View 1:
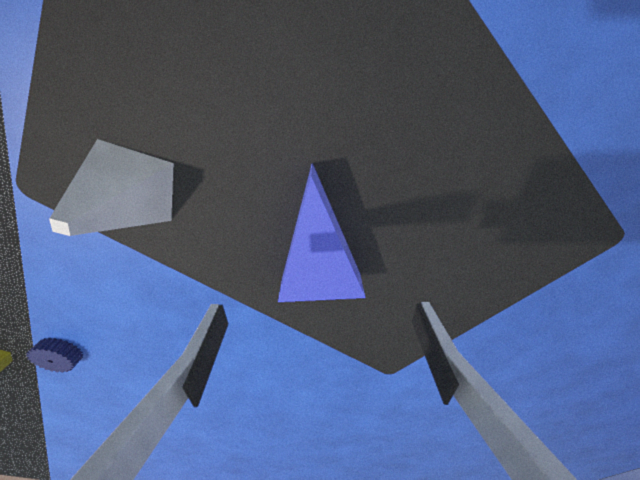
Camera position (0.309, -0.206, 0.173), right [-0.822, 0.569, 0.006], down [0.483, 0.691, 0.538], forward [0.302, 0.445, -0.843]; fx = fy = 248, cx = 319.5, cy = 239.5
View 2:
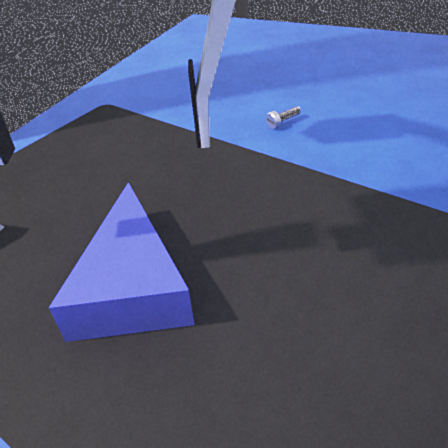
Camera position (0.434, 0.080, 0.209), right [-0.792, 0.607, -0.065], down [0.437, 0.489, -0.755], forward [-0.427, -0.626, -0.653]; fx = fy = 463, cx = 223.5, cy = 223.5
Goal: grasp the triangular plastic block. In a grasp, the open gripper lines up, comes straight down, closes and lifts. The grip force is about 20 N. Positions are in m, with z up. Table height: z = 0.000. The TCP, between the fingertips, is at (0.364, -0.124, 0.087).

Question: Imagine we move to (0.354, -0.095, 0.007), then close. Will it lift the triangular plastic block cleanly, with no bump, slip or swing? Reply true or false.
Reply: false

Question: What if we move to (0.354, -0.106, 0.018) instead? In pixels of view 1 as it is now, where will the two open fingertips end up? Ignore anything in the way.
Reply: (281, 250) and (406, 249)

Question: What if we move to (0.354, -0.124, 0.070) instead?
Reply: (249, 281) and (420, 280)
